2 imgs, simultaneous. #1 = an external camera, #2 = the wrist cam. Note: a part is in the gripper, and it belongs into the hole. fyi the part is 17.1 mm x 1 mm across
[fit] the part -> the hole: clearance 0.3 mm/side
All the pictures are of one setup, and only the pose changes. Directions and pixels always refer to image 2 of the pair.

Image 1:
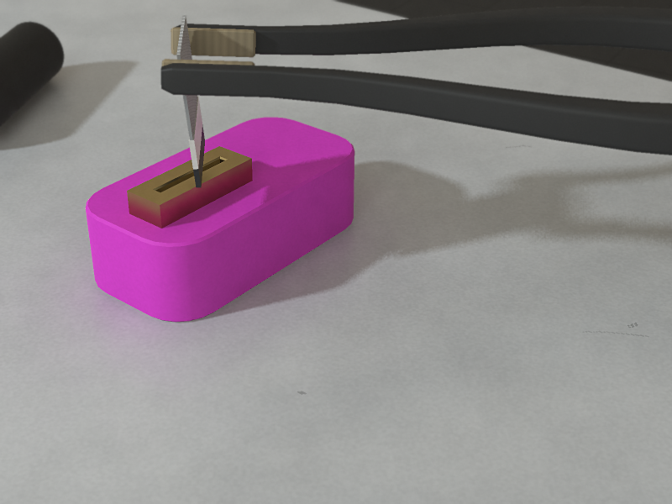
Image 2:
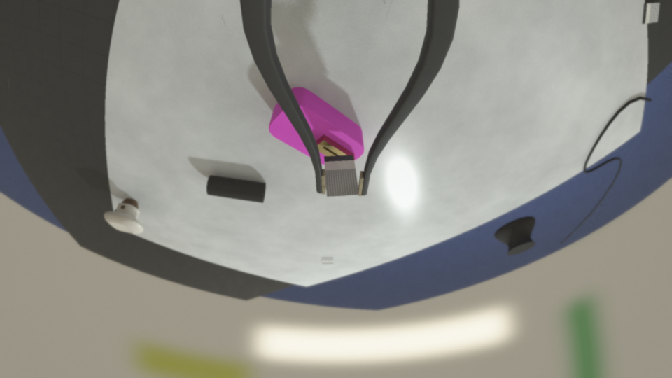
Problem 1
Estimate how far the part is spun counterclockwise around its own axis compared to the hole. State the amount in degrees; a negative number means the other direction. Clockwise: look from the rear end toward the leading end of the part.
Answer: 42

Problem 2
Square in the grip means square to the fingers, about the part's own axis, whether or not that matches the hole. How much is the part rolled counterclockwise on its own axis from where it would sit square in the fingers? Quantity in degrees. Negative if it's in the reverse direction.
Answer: 0

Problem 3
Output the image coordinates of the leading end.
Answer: (338, 155)

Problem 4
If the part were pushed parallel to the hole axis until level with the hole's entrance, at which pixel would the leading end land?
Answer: (338, 151)

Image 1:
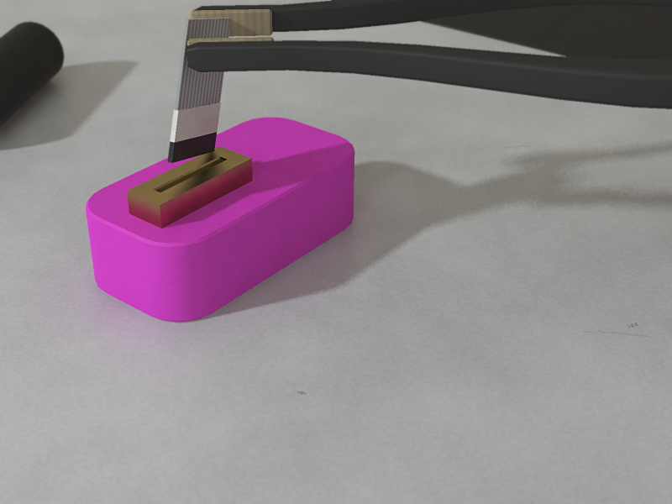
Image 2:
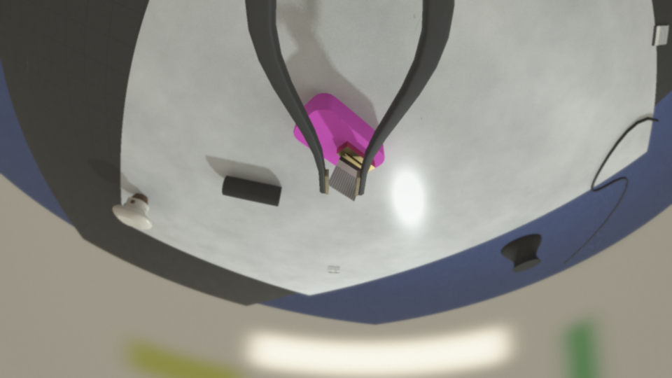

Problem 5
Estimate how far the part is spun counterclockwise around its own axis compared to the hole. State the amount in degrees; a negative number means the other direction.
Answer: 16

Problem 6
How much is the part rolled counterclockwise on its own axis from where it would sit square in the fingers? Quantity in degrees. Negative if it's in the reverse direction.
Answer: -28

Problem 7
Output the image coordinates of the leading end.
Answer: (352, 163)

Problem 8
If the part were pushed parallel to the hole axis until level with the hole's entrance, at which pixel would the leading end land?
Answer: (352, 160)

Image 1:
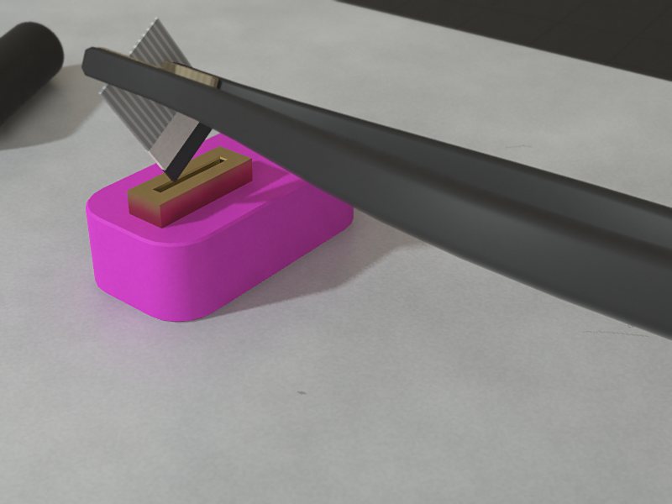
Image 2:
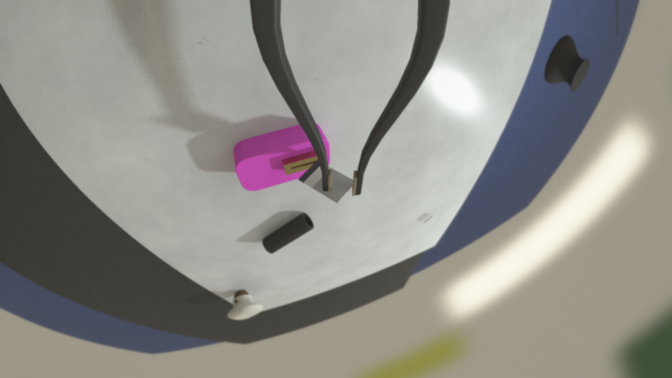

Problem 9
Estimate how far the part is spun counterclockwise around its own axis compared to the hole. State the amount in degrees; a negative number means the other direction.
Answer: 1

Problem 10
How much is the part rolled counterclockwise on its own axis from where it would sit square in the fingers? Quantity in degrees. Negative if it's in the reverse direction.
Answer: 3

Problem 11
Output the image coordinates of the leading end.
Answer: (308, 169)

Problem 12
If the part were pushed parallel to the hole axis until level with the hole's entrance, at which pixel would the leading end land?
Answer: (304, 161)

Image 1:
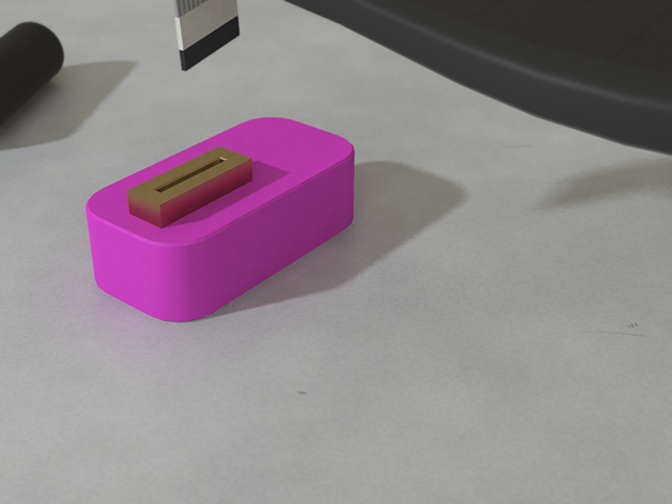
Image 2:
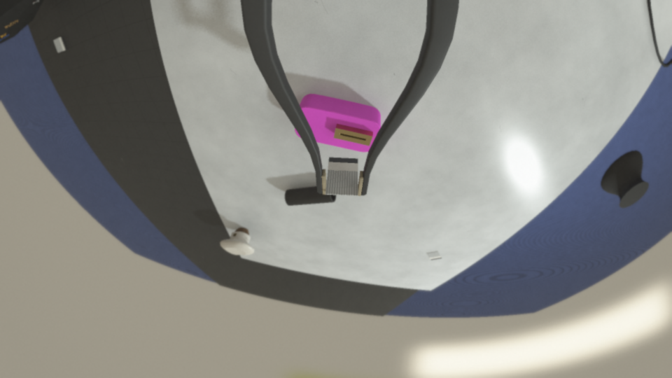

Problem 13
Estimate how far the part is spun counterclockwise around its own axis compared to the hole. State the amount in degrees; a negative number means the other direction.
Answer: 9

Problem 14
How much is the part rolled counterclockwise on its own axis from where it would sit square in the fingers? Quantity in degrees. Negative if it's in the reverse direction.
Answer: 0

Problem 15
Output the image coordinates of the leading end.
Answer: (343, 158)

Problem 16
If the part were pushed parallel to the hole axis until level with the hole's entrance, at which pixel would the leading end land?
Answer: (347, 132)

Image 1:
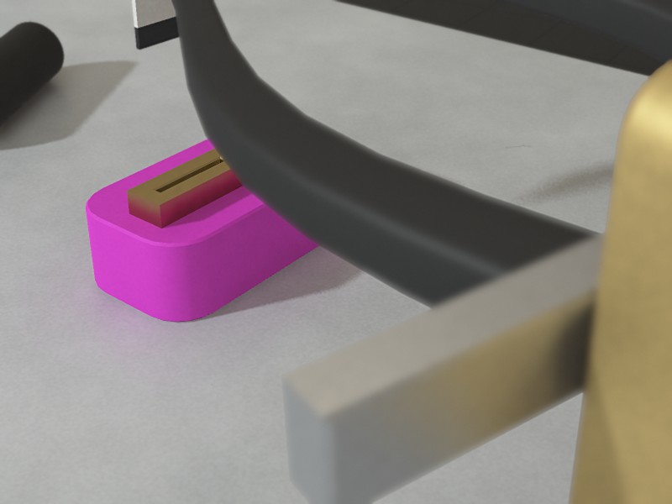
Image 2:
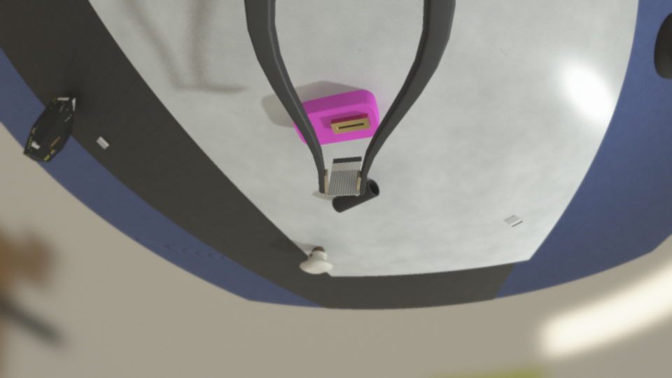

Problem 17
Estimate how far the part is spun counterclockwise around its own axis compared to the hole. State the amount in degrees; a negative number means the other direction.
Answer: -4

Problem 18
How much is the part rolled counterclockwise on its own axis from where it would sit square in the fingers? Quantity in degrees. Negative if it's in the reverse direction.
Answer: 15

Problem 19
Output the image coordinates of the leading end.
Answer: (347, 158)

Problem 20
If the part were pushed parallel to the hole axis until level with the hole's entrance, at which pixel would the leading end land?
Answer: (350, 128)

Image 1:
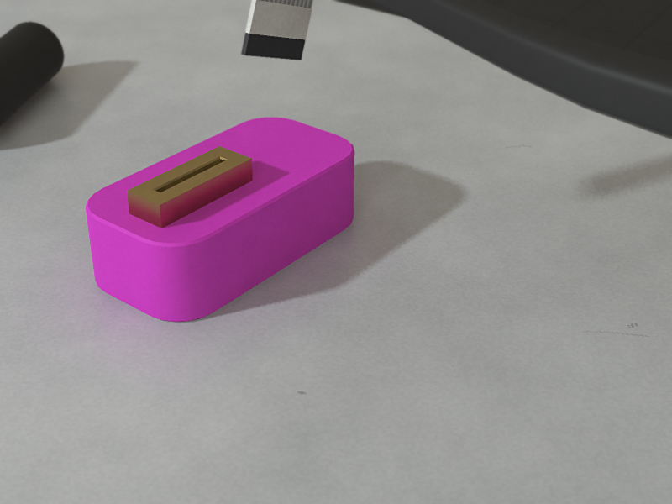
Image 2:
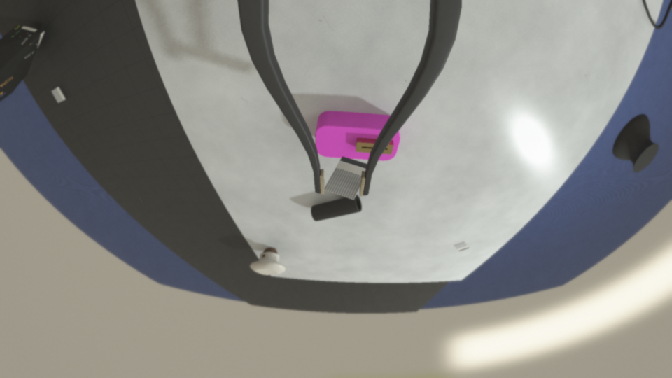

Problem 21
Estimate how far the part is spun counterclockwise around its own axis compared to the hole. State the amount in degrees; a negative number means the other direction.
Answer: 1

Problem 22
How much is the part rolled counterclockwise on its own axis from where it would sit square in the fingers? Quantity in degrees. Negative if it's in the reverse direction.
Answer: 0

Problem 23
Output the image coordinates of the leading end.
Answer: (355, 160)

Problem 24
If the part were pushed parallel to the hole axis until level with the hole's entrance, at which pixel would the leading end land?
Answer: (355, 136)
